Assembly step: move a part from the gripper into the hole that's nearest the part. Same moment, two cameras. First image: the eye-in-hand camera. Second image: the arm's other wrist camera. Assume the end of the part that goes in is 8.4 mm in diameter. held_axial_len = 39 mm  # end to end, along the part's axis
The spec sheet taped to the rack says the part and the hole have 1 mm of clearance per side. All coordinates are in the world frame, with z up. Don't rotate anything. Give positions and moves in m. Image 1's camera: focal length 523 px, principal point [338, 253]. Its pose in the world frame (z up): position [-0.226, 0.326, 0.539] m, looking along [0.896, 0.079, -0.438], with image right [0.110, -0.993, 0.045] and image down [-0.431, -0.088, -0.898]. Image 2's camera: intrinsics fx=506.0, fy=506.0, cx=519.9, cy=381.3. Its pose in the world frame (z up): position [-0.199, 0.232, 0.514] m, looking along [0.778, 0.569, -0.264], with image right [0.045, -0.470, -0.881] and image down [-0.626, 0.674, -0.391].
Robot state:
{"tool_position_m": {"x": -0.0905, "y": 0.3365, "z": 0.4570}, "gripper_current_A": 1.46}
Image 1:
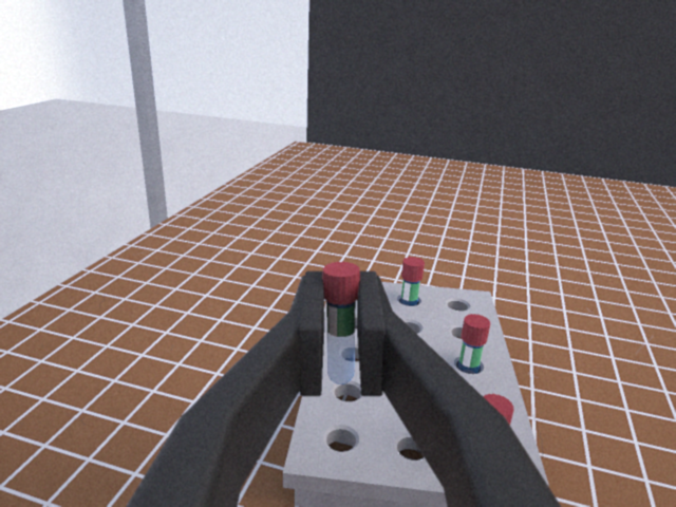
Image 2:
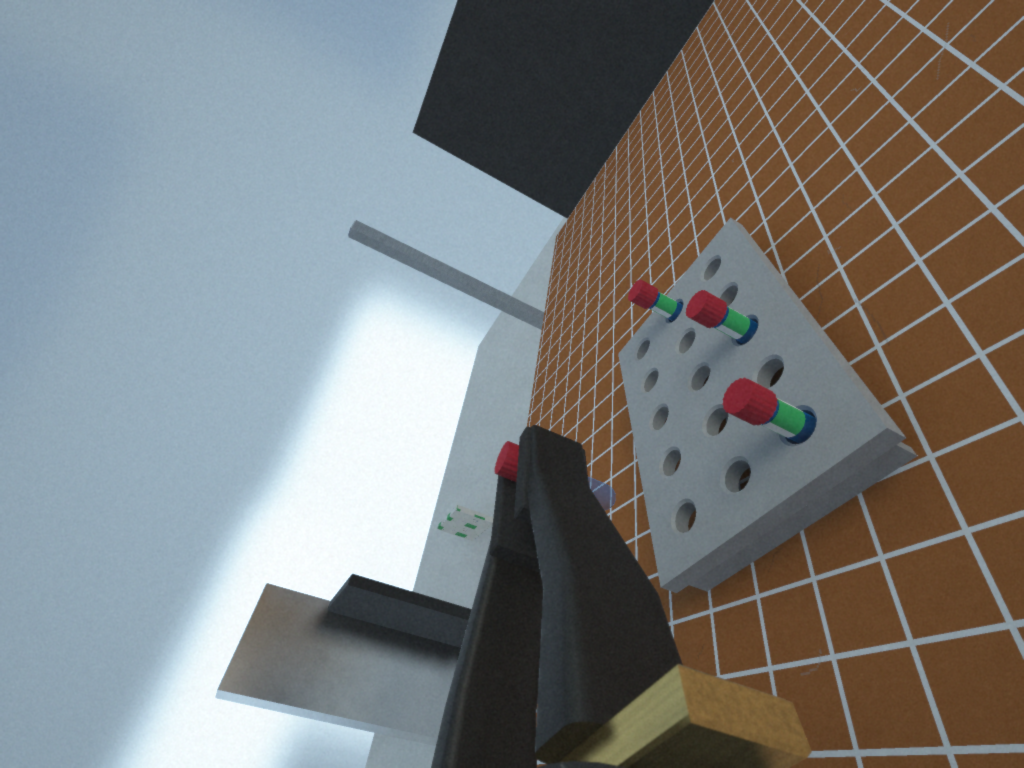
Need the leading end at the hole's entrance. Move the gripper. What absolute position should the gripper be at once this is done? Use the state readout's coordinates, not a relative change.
{"x": -0.0861, "y": 0.3355, "z": 0.4292}
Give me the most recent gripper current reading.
1.46 A
